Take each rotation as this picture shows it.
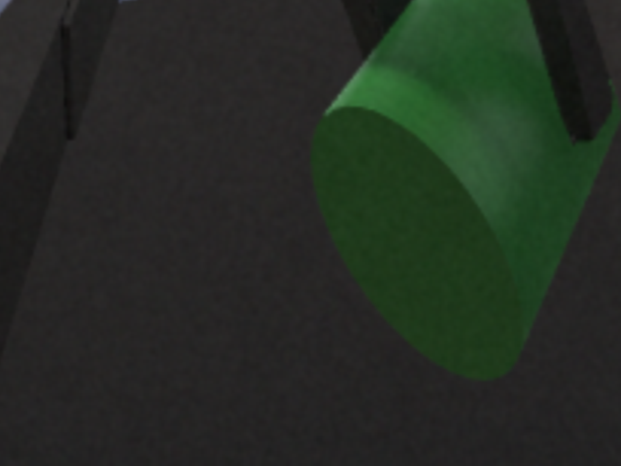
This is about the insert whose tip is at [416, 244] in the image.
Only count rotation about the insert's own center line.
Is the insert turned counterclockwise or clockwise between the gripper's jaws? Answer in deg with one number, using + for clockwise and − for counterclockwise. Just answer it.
-16
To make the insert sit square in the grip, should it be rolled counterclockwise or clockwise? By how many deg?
16° clockwise
